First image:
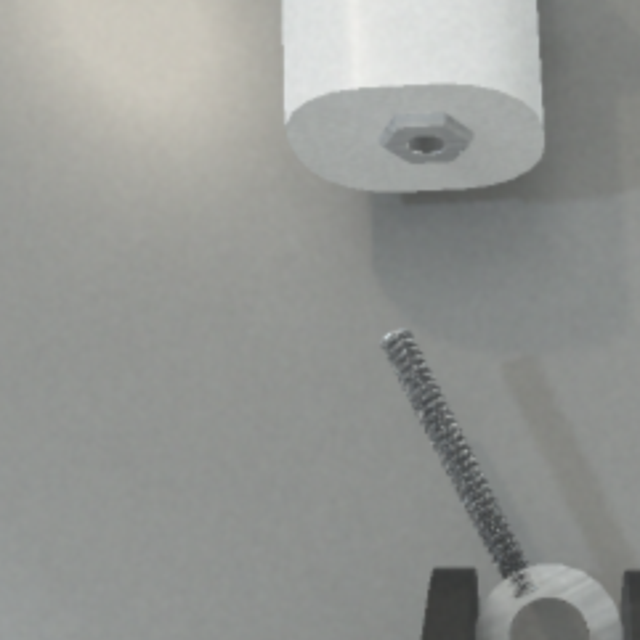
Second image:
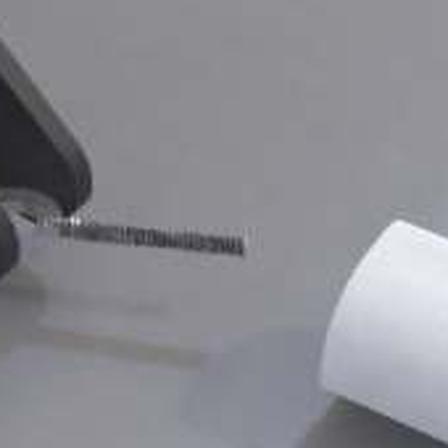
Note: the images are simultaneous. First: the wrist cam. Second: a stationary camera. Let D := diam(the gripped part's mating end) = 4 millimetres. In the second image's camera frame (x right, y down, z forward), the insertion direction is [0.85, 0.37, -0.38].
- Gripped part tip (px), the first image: (394, 335)
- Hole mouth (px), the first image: (426, 145)
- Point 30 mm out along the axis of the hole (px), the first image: (436, 401)
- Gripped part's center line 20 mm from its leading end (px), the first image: (473, 489)
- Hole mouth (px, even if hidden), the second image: (353, 296)
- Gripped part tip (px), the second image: (246, 247)
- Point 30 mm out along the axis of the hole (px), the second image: (186, 226)
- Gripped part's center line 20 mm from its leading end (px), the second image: (125, 235)
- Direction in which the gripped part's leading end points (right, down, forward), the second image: [0.99, 0.10, -0.10]
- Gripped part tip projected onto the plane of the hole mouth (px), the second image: (363, 296)
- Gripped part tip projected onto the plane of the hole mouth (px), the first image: (388, 163)
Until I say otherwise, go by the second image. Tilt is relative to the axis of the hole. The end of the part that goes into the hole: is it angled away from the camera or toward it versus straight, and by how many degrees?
Away from the camera, 17°
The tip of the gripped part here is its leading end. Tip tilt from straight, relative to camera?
17° away from the camera.
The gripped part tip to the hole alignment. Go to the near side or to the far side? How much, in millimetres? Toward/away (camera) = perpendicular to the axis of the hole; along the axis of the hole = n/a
Near side, 6.2 mm
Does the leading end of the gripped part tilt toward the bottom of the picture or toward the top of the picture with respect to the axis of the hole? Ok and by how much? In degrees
Up, 17 degrees
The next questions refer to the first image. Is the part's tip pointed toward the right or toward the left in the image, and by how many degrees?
Toward the left, 24°
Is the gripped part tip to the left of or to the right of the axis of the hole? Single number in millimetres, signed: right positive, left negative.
-4.4
